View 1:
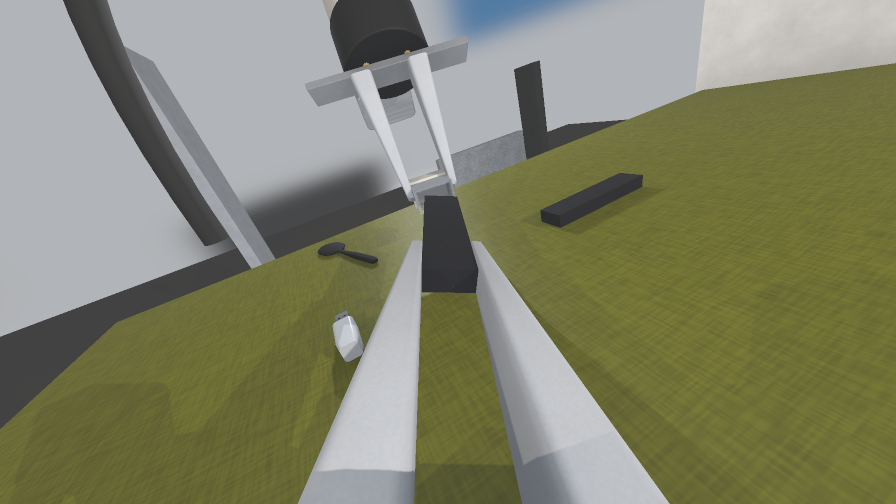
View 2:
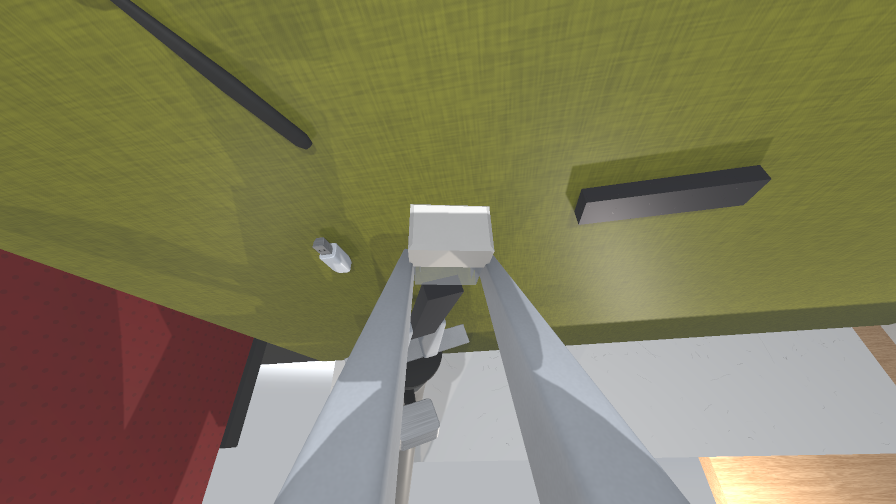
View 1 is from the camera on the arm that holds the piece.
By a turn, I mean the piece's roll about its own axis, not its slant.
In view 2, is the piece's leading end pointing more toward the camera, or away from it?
Toward
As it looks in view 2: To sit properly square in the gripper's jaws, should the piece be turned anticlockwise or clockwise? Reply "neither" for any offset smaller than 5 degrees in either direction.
neither
